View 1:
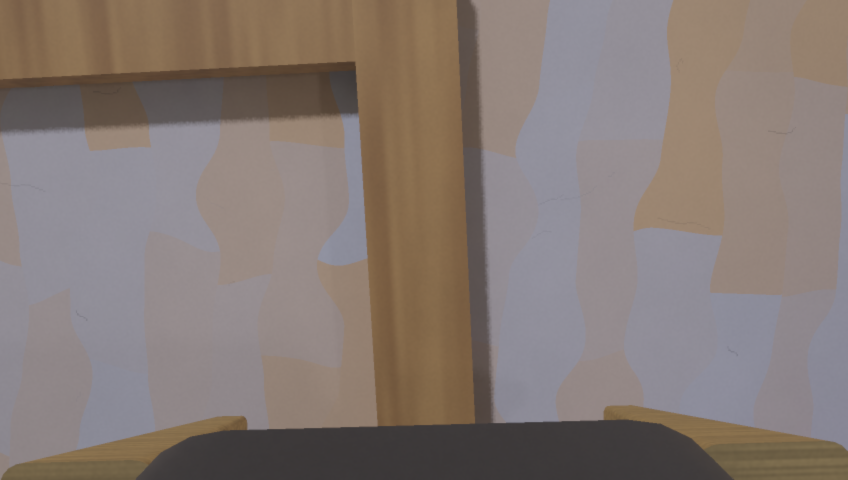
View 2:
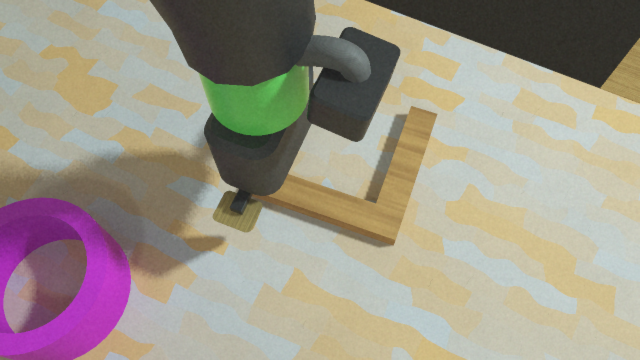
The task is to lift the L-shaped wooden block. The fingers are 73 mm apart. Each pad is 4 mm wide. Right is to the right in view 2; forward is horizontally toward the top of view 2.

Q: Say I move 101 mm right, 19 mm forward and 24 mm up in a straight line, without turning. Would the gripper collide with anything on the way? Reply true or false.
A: false
